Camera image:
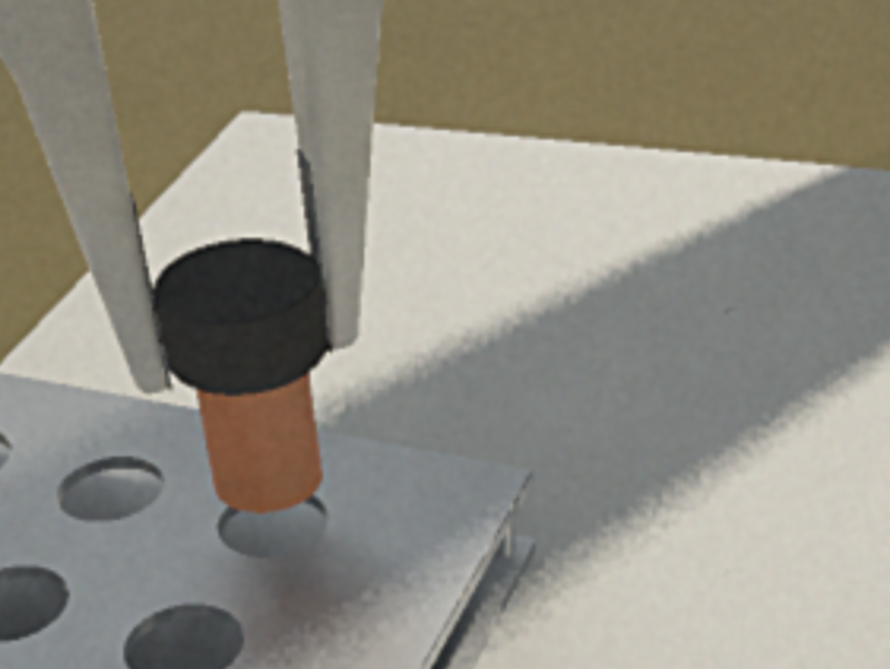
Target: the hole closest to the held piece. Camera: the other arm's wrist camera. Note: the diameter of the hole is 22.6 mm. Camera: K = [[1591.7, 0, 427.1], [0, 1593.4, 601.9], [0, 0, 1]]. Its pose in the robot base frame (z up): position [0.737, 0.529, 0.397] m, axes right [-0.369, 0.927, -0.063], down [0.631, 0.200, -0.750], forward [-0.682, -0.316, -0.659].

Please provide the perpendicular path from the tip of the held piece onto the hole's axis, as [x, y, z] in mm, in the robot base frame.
[-2.2, -1.9, 0.0]

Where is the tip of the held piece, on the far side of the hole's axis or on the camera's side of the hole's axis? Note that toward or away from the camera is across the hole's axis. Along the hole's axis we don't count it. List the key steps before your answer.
Bottom at (268, 479), hole at (272, 521)
Gap along the axis ≈ 12.8 mm
Pushed straight in, it lands at (276, 530)
Its miss has a component of 8.7 px towards the camera
Scale that way ≈ 3.05 px/mm
Offset = 8.7 / 3.05 = 2.9 mm
Answer: camera's side

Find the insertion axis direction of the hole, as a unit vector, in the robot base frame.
[0.00, 0.00, -1.00]

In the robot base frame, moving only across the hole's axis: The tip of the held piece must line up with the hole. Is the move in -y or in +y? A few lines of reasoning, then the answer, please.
Move right ≈ -0.5 mm, along [-0.52, 0.85, 0.00]
Move away from the camera ≈ 2.9 mm, along [-0.85, -0.52, 0.00]
y: -0.5 × 0.85 + 2.9 × -0.52 = -1.9 mm
Answer: -y

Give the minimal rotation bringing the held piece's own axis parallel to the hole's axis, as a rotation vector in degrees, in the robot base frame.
[0, 0, 0]

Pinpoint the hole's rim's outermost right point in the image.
(327, 513)

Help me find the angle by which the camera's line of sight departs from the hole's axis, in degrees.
52 deg

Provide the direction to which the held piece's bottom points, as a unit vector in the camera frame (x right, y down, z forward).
[0.06, 0.75, 0.66]
